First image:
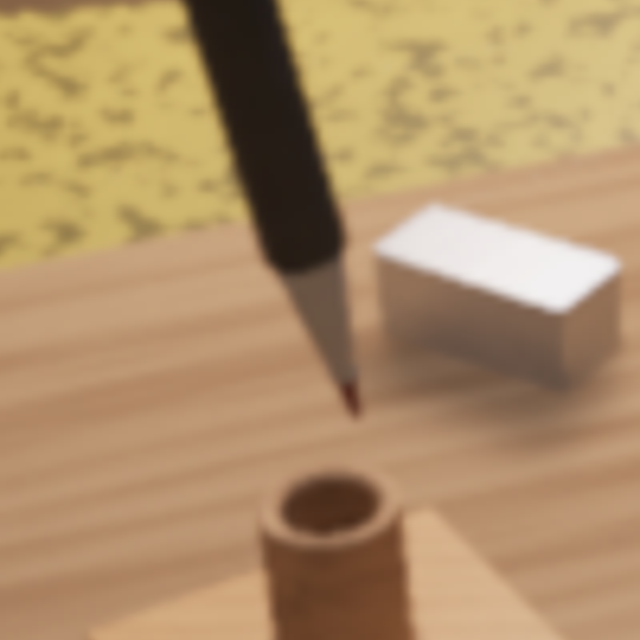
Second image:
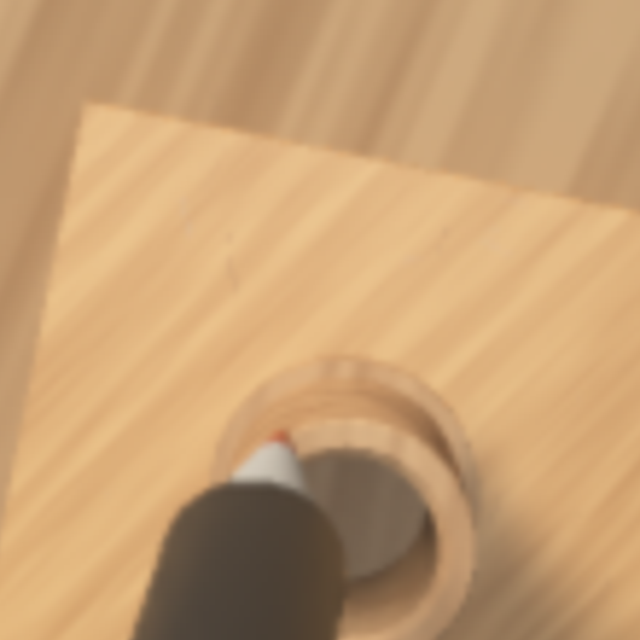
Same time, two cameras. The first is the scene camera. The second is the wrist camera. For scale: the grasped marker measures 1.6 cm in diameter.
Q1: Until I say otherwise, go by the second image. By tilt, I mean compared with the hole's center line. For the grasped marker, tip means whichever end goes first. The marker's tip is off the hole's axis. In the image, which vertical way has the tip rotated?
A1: Up
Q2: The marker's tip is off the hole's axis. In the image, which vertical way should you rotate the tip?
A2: Down
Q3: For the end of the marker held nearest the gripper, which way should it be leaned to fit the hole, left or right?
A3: right
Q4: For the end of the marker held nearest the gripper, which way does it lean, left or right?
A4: left
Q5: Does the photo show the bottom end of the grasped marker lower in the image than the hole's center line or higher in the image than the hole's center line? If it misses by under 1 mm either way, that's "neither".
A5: higher
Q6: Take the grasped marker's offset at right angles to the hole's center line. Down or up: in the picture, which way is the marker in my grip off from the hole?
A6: up
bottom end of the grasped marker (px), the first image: (357, 418)
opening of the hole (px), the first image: (329, 503)
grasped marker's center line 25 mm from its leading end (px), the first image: (323, 306)
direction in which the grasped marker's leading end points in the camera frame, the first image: [0.22, 0.77, 0.60]
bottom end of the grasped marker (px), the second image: (282, 438)
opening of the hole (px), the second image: (346, 549)
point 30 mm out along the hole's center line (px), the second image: (349, 611)
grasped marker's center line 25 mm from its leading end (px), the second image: (263, 522)
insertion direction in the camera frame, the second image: [0.06, -0.05, 1.00]
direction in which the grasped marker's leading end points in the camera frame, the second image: [0.12, -0.21, 0.97]
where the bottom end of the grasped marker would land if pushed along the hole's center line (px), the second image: (283, 424)
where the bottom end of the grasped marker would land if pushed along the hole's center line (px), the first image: (361, 461)
